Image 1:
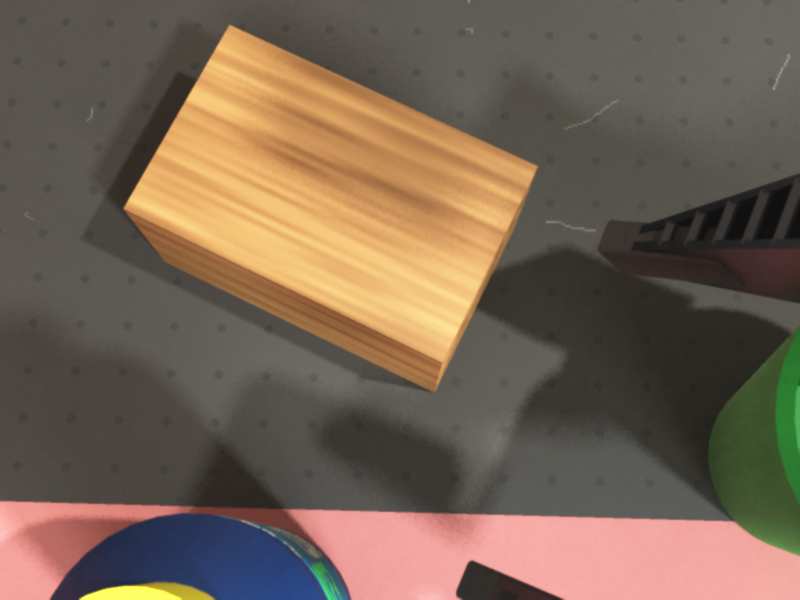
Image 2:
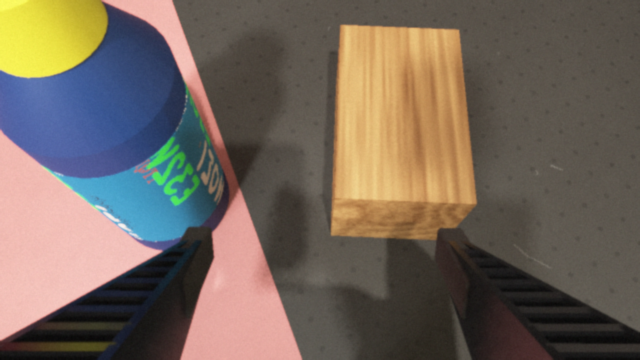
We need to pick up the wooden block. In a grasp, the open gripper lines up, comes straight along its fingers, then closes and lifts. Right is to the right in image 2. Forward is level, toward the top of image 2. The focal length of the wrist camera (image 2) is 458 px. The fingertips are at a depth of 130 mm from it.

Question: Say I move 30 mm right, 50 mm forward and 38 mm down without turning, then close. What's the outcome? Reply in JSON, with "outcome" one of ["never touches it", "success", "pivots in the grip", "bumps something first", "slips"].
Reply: {"outcome": "success"}
